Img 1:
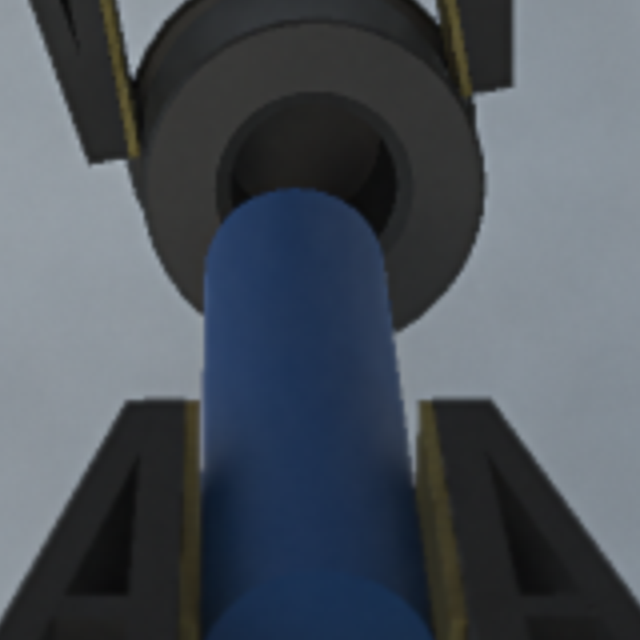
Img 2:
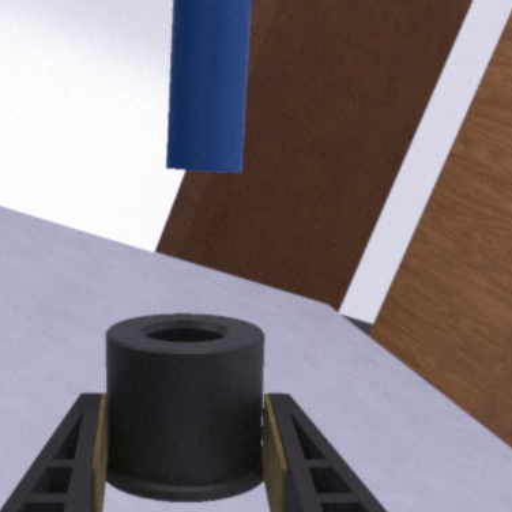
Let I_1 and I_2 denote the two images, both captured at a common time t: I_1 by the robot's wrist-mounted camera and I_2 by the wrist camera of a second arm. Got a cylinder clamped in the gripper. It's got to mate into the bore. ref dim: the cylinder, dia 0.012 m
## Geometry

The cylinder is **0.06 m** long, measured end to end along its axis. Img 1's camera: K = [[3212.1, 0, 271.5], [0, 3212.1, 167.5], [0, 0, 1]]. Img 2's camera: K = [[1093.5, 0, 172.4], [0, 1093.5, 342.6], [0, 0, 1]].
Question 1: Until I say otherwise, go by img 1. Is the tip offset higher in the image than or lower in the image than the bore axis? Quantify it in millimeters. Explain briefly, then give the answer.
Tip at (294, 273), bore at (314, 189)
Gap along the axis ≈ 25.8 mm
Pushed straight in, it lands at (279, 196)
Its miss has a component of 6.3 px down in the image
Scale that way ≈ 13.06 px/mm
Offset = 6.3 / 13.06 = 0.5 mm
So: Lower, 0.5 mm

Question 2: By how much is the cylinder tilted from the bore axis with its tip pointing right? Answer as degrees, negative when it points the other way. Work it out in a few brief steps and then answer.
Tip at (294, 273)
50 mm back along its center line: (313, 593)
If it were straight, that would be at (337, 492)
The difference has a component of 22.7 px left
At about 19.19 px/mm, that's 22.7 / 19.19 = 1.2 mm
Its tail end leans asin(1.2 / 50) = 1° that way, so its tip points right
So: 1

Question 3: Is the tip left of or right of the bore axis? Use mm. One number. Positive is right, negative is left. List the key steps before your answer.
Tip at (294, 273), bore at (314, 189)
Gap along the axis ≈ 25.8 mm
Pushed straight in, it lands at (279, 196)
Its miss has a component of 34.9 px left
Scale that way ≈ 13.32 px/mm
Offset = 34.9 / 13.32 = 2.6 mm
So: -2.6

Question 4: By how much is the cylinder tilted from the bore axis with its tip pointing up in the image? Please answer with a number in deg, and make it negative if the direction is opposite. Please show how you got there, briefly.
Tip at (294, 273)
50 mm back along its center line: (313, 593)
If it were straight, that would be at (337, 492)
The difference has a component of 103.0 px down in the image
At about 18.41 px/mm, that's 103.0 / 18.41 = 5.6 mm
Its tail end leans asin(5.6 / 50) = 6° that way, so its tip points up in the image
So: 6
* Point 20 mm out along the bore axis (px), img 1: (329, 247)
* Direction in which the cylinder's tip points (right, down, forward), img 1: [-0.01, -0.30, 0.95]
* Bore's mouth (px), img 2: (185, 330)
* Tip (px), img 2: (203, 171)
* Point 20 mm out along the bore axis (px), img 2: (186, 208)
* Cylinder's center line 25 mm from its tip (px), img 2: (211, 6)
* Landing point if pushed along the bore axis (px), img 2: (201, 330)
